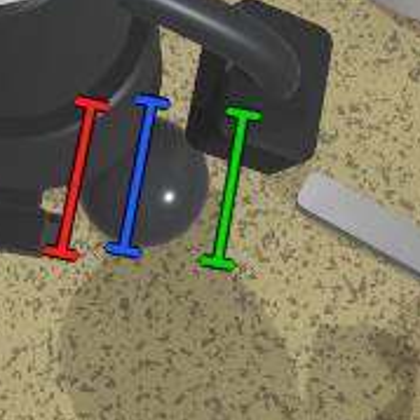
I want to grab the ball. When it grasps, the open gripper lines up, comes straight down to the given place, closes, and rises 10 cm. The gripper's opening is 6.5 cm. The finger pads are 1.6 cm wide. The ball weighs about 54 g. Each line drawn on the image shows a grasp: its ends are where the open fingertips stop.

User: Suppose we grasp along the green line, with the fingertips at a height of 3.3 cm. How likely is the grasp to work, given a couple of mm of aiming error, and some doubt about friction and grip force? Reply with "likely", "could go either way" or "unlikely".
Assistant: unlikely
